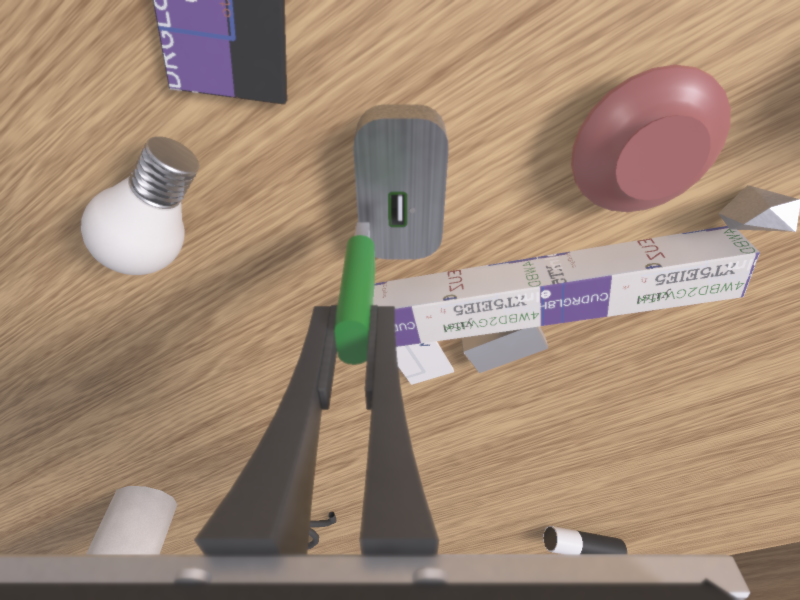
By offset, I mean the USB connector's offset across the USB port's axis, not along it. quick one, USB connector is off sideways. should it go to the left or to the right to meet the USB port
to the right

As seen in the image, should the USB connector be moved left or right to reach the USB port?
Right

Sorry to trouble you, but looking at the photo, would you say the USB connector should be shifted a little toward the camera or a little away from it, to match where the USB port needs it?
toward

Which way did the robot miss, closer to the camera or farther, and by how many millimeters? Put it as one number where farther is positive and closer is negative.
+7.0 mm
